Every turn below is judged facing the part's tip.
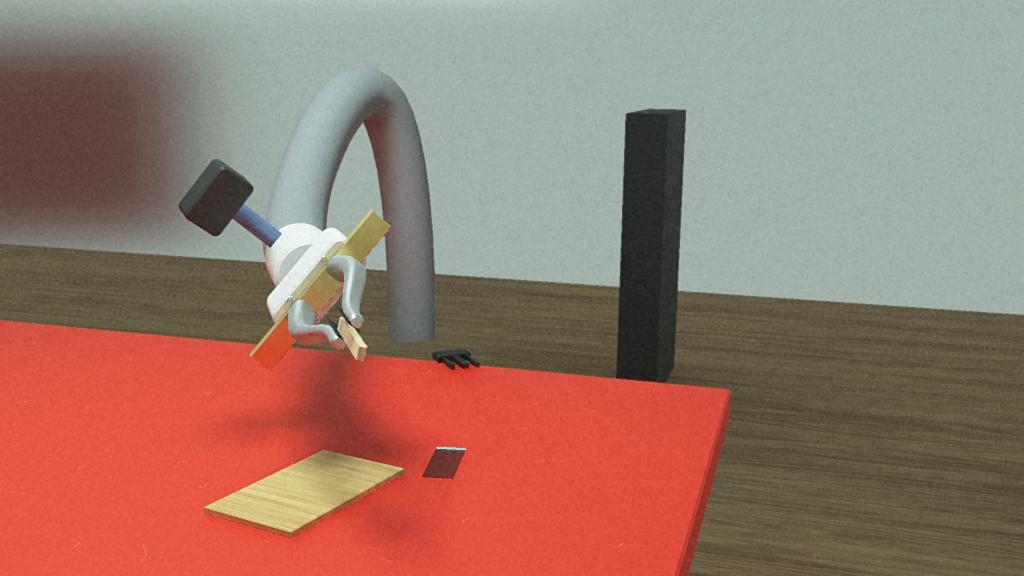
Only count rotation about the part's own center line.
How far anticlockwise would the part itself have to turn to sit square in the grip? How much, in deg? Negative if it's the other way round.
-29
